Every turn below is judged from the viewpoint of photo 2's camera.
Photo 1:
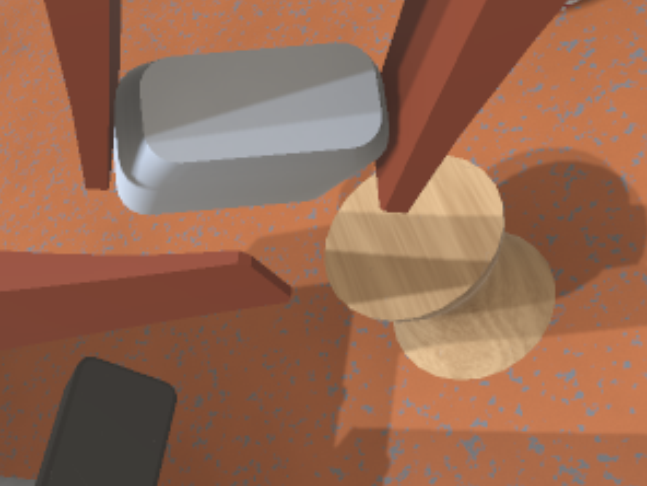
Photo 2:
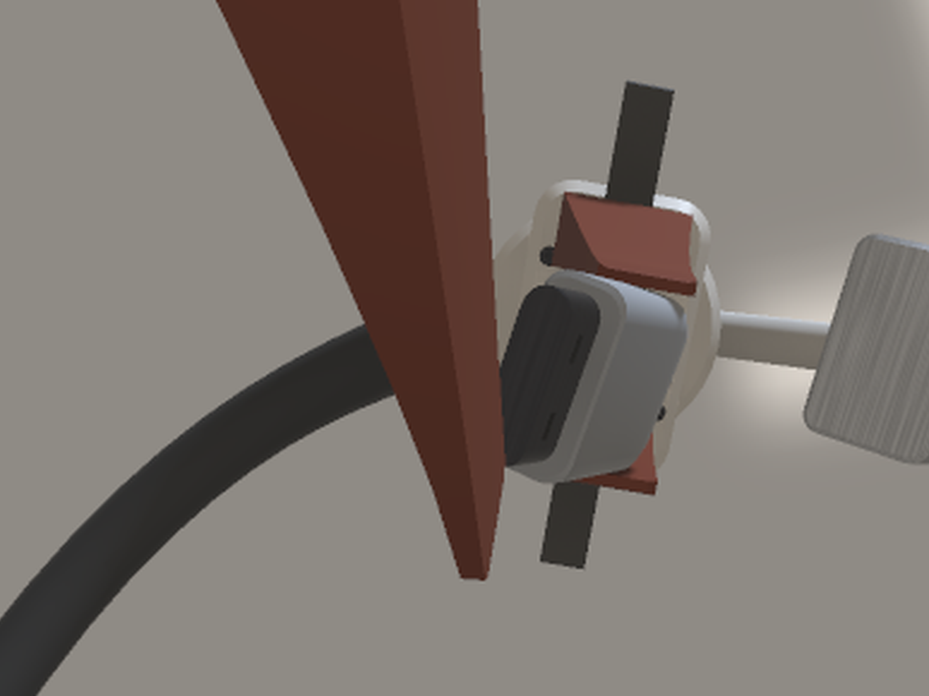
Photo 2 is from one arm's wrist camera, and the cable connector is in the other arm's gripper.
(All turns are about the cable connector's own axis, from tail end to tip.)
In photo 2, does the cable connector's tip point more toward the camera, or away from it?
toward

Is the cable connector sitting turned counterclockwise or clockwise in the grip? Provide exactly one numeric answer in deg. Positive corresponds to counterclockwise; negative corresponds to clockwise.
-10
